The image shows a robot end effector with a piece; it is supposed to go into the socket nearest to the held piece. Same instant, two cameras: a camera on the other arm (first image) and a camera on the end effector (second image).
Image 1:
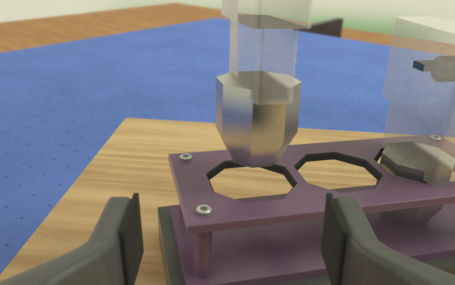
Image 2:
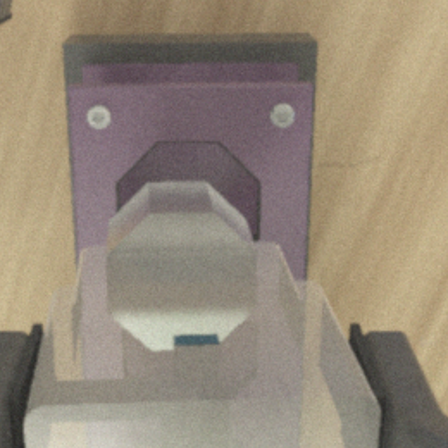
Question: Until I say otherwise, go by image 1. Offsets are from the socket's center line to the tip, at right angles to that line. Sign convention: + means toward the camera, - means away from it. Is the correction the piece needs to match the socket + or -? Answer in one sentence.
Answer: The correction is -.
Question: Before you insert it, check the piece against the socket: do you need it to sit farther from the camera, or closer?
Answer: Farther
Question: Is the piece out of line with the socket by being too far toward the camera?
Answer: Yes
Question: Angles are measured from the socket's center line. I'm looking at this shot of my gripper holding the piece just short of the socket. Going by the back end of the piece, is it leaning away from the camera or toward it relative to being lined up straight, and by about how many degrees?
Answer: Away from the camera, 3°
